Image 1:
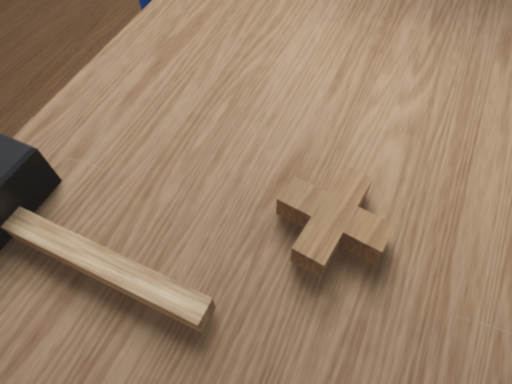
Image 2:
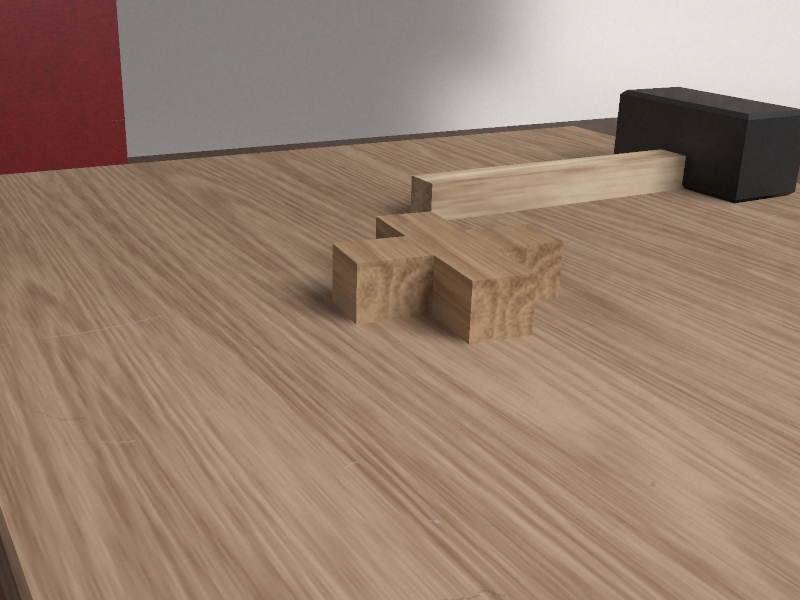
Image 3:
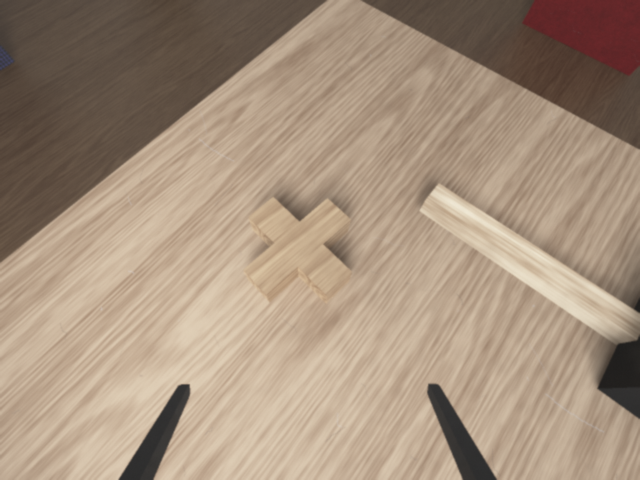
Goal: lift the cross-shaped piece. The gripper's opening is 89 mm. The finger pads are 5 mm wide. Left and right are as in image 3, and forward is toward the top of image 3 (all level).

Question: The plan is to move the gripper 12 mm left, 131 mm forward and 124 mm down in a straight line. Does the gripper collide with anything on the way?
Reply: No
